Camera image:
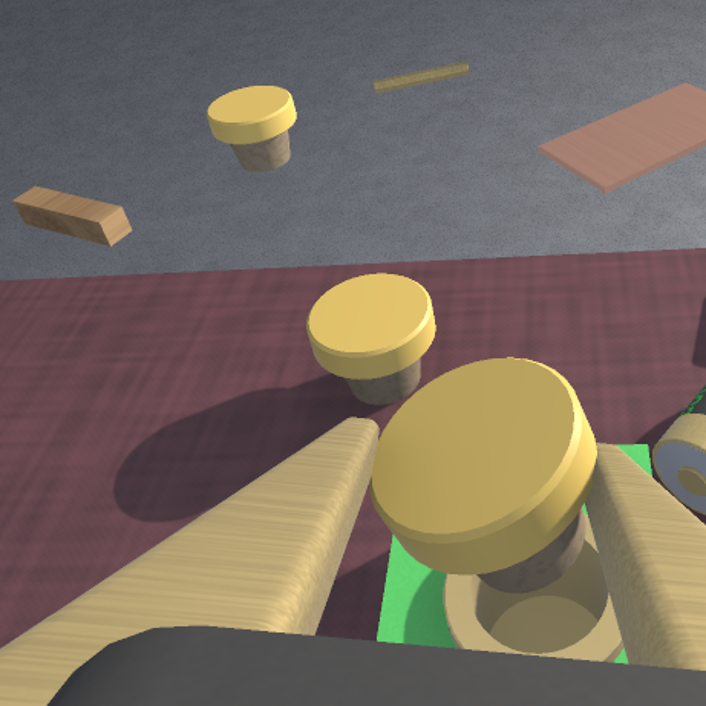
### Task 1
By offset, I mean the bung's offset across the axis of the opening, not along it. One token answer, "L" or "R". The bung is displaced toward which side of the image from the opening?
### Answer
L
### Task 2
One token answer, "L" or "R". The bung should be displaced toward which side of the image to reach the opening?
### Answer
R
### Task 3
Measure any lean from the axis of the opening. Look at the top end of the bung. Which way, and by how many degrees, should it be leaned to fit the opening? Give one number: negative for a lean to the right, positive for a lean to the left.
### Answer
-15°
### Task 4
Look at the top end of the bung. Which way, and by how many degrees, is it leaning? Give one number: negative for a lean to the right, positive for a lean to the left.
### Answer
+15°
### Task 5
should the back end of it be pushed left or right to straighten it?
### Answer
right
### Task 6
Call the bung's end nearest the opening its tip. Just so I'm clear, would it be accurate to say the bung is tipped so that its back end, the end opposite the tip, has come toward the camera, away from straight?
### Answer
No
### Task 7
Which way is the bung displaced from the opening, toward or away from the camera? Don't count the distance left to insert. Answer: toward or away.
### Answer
toward
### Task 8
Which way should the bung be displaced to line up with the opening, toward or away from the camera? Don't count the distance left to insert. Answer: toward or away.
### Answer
away
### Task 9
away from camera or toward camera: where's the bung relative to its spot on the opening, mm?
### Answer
toward camera, 1 mm
